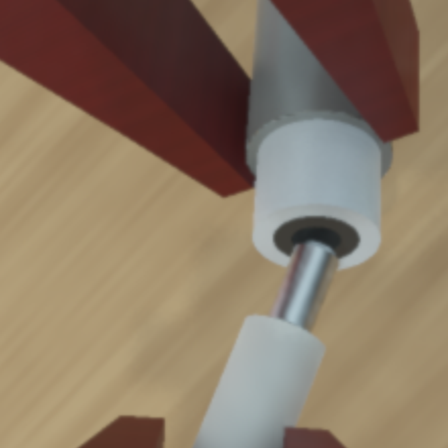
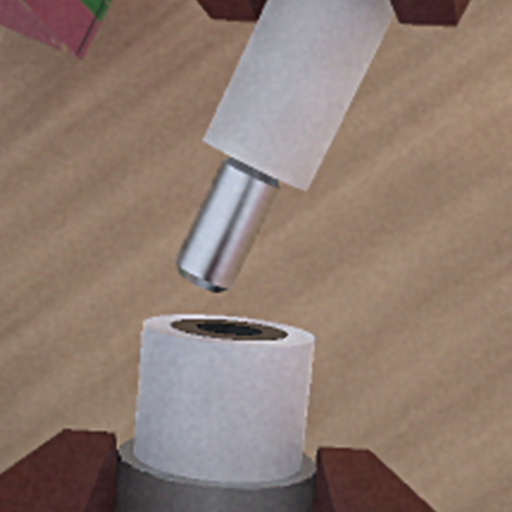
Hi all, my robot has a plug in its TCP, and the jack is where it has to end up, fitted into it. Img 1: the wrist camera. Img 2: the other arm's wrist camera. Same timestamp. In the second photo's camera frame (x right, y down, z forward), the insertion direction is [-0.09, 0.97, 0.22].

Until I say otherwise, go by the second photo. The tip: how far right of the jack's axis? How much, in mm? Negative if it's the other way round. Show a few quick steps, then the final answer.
Tip at [199, 282], jack at [229, 329]
Gap along the axis ≈ 4.5 mm
Pushed straight in, it lands at [194, 334]
Its miss has a component of 33.7 px left
Scale that way ≈ 11.27 px/mm
Offset = 33.7 / 11.27 = 3.0 mm
=> -3.0
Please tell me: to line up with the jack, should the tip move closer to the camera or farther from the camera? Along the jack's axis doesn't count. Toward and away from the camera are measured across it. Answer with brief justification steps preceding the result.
The second photo: tip at [199, 282], jack at [229, 329]
The first photo: tip at [319, 249], jack at [316, 239]
Let g be the gap along the axis, d the offset away from the second photo's camera, and s the offset to the right in the second photo
s ≈ -3.0 mm
In the second photo it looks 3.8 mm out along the axis: 0.99 g + 0.16 d = 3.8
In the first photo it looks 0.4 mm across the axis (right is positive): 0.51 d - 0.86 s = 0.4
Solving: g = 4.5 mm, d = -4.3 mm
=> farther
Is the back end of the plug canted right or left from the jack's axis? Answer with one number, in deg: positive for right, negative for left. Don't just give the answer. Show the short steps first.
Tip at [199, 282]
20 mm back along its center line: [303, 64]
If it were straight, that would be at [219, 40]
The difference has a component of 85.5 px right
At about 12.19 px/mm, that's 85.5 / 12.19 = 7.0 mm
Its back end leans asin(7.0 / 20) = 20° that way, so its tip points left
=> 20
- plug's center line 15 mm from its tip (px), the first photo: [272, 366]
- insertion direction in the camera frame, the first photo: [0.06, -0.91, 0.41]
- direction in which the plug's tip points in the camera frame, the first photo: [0.37, -0.90, 0.23]
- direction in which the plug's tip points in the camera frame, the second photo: [-0.43, 0.87, 0.24]
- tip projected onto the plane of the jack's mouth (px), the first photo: [320, 216]
